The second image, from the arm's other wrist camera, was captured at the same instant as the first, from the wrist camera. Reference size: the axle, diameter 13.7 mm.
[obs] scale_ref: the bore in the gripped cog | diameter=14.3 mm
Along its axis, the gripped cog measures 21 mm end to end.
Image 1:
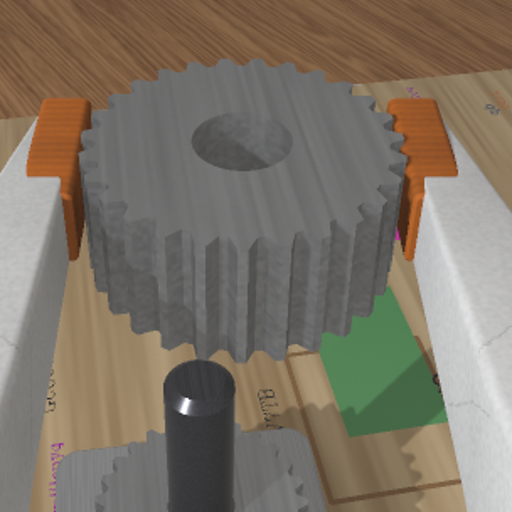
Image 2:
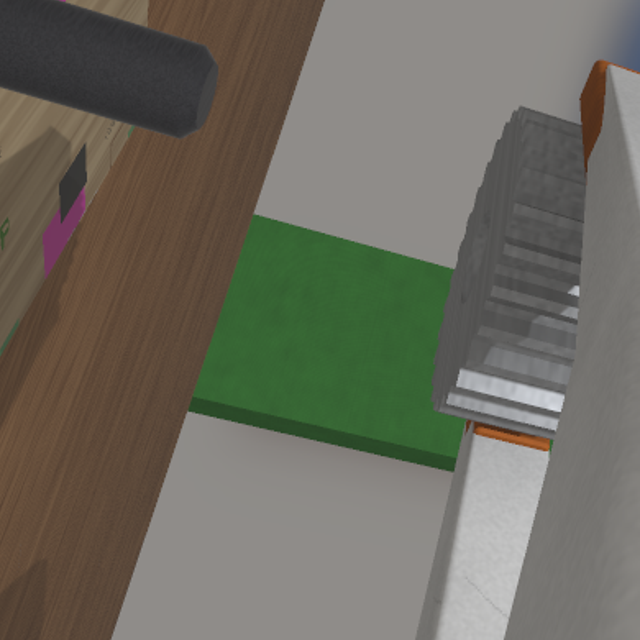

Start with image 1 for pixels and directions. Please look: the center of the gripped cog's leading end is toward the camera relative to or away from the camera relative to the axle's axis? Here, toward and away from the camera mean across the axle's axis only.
Toward
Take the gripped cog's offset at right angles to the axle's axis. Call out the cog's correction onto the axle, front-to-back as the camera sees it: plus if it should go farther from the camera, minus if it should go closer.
+10.4 mm
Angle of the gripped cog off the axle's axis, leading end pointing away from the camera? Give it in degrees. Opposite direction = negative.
0
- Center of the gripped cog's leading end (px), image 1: (240, 249)
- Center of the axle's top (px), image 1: (199, 380)
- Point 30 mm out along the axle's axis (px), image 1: (197, 262)
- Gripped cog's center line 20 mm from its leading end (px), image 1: (242, 143)
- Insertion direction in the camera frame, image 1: [0.00, 0.81, 0.58]
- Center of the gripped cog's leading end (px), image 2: (475, 257)
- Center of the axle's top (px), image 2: (207, 96)
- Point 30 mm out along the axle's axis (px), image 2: (412, 157)
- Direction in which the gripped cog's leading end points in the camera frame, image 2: [-0.94, -0.27, -0.20]
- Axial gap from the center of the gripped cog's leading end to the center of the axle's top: 42.5 mm
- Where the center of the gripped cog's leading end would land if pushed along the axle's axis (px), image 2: (178, 174)
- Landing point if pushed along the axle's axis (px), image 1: (236, 425)
